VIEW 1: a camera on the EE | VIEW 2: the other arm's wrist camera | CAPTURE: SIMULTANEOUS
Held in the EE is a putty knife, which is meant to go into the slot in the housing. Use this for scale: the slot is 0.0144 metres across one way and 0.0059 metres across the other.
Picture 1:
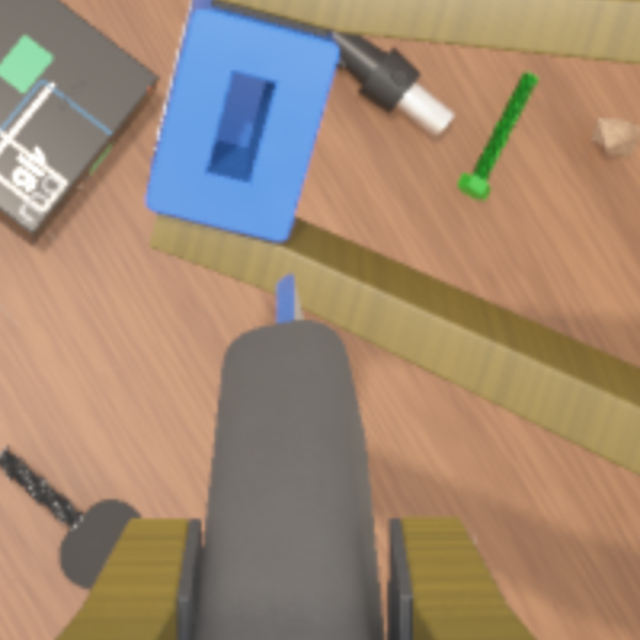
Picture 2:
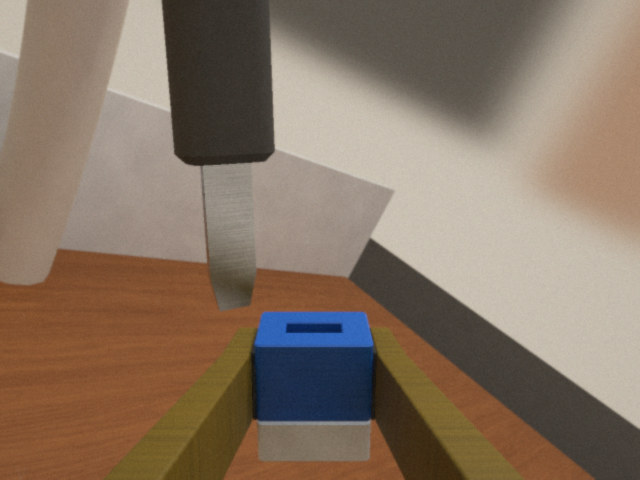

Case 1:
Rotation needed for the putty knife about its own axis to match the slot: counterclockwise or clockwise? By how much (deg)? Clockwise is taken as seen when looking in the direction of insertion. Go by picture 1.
27° clockwise

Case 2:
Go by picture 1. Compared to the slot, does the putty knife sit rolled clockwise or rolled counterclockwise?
Counterclockwise

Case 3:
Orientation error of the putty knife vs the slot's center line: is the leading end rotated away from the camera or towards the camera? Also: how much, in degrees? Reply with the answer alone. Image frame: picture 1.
0°

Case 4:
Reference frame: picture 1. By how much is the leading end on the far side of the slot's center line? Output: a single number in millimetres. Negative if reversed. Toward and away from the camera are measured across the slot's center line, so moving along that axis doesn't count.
+21.3

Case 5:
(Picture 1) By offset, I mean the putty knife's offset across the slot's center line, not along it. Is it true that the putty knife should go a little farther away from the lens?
No
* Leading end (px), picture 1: (294, 299)
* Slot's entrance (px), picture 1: (241, 128)
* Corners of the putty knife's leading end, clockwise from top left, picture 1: (284, 274), (293, 273), (304, 323), (296, 325)
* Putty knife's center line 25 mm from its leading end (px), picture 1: (294, 371)
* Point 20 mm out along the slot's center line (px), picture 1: (242, 166)
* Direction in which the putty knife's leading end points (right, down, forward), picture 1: [-0.02, -0.30, 0.95]
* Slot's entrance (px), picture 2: (313, 327)
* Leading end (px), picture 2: (234, 307)
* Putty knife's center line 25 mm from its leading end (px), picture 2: (228, 201)
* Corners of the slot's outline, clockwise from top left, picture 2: (286, 322), (341, 322), (342, 332), (285, 332)
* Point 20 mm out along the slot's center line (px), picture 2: (313, 253)
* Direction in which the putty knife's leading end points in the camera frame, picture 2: [0.02, 0.97, 0.24]
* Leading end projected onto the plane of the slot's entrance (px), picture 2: (236, 348)
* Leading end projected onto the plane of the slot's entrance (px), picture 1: (291, 274)

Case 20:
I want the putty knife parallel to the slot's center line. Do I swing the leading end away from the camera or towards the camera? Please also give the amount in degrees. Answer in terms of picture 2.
2° away

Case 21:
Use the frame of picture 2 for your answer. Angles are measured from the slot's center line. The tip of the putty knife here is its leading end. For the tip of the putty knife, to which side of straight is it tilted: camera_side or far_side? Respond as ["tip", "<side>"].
["tip", "camera_side"]

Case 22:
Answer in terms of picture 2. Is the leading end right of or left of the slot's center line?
Left

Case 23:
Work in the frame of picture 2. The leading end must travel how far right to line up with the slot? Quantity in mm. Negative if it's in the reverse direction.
+19.3
